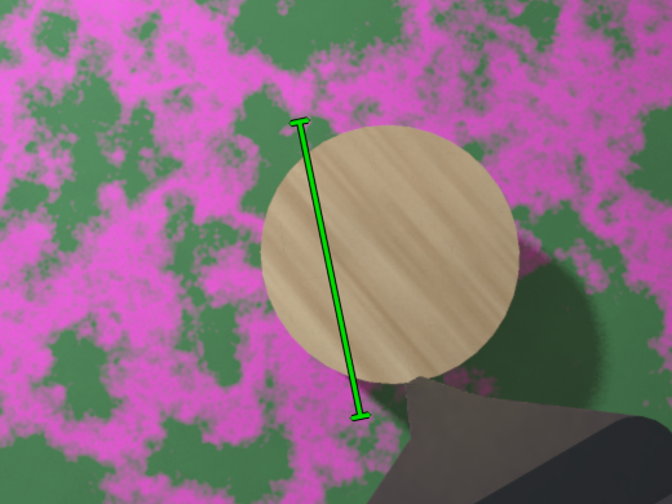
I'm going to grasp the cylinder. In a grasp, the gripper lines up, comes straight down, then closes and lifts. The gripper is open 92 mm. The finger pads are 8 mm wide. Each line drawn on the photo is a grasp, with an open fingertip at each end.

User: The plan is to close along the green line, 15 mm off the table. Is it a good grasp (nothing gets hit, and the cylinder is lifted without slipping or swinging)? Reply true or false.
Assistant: true
